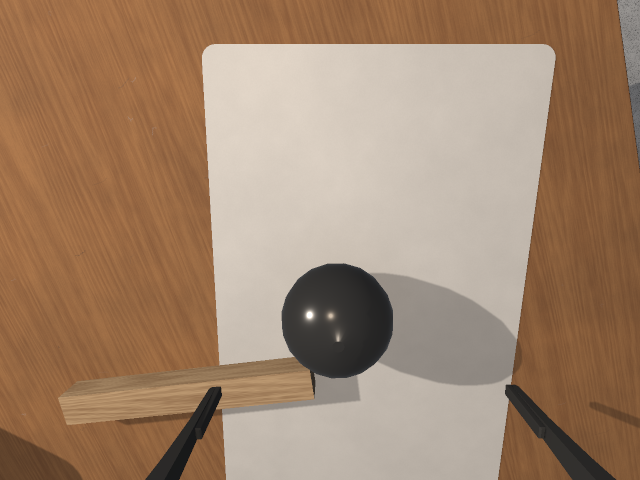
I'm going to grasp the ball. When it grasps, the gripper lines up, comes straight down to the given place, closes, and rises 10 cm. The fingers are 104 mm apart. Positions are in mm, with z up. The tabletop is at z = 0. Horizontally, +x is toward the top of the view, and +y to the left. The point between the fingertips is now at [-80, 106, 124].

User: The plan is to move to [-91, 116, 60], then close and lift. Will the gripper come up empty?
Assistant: Yes

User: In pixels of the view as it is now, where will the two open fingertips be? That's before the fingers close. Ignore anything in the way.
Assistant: [240, 335] and [428, 332]

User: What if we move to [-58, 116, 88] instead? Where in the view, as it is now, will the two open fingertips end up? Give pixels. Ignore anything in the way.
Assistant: [220, 298] and [449, 294]

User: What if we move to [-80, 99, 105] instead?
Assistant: [250, 362] and [498, 360]
